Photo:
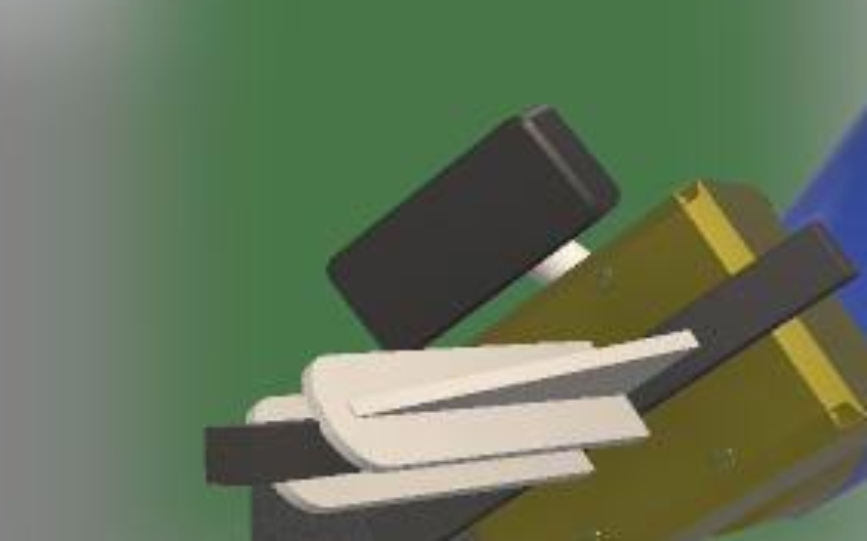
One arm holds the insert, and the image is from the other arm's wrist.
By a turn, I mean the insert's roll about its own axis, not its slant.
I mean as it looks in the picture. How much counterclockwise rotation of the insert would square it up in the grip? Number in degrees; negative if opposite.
+31.3
